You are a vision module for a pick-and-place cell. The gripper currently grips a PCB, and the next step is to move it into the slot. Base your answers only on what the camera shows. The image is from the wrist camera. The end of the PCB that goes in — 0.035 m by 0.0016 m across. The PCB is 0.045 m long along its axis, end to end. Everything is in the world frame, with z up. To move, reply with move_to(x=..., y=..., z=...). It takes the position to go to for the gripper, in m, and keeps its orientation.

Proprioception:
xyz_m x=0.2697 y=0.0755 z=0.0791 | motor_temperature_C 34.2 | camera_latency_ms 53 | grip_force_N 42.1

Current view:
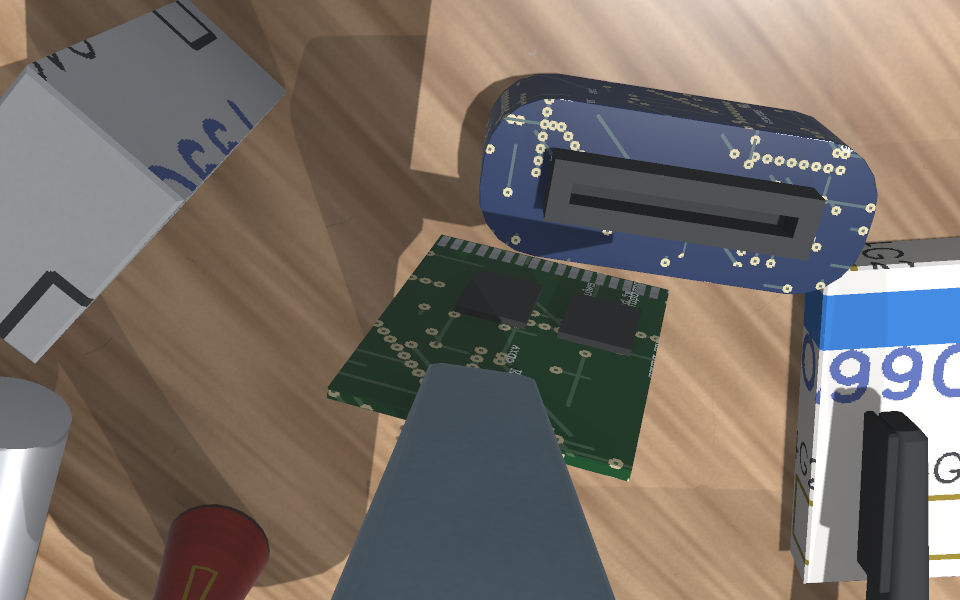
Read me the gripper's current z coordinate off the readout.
0.0791 m
